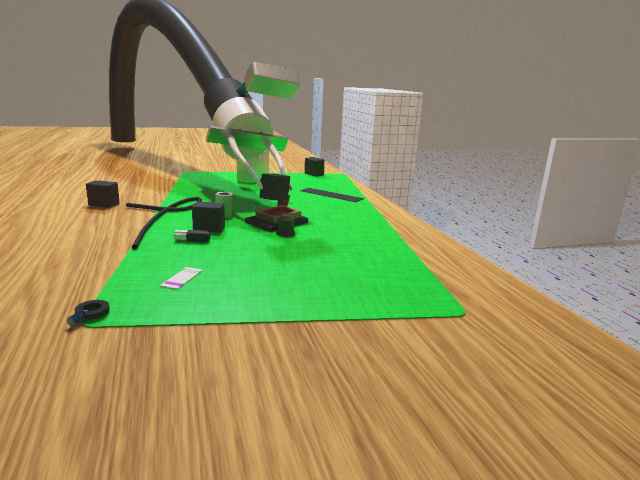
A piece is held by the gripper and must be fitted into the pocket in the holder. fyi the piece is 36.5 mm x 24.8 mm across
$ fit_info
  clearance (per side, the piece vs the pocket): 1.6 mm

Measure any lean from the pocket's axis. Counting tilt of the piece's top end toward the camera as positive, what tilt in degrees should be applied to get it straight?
9°
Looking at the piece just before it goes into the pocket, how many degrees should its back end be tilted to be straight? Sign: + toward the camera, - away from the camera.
+9°
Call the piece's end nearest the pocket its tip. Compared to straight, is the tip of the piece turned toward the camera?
Yes
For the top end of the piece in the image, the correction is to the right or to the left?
left
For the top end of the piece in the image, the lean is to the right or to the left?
right
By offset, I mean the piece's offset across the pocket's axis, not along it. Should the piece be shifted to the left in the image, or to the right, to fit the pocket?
It should be shifted to the right.
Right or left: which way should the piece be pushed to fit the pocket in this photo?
It should be pushed to the right.
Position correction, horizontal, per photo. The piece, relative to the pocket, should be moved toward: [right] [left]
Right
